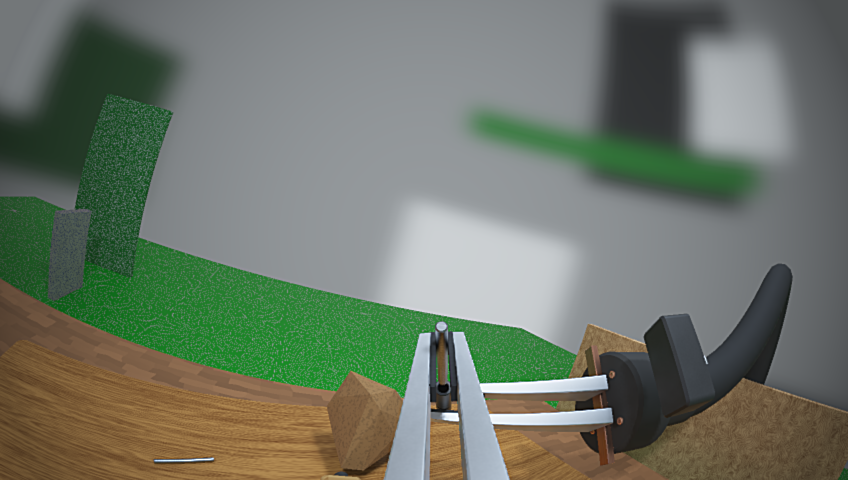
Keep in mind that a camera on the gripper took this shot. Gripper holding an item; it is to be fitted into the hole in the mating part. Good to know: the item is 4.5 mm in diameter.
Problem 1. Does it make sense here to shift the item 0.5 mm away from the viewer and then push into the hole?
Not yet. That move goes the wrong way. Shift the item 0.5 mm toward the viewer. Then push it straight in.
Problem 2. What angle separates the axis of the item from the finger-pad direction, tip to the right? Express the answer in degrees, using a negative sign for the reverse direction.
0
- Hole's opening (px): (443, 387)
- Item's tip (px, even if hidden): (442, 380)
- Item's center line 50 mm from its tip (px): (441, 332)
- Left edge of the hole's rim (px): (437, 387)
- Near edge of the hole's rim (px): (443, 392)
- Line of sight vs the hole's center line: 19 degrees
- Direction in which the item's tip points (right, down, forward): [0.04, 0.71, 0.70]
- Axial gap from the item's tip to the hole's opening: 8.8 mm
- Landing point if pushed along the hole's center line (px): (443, 386)
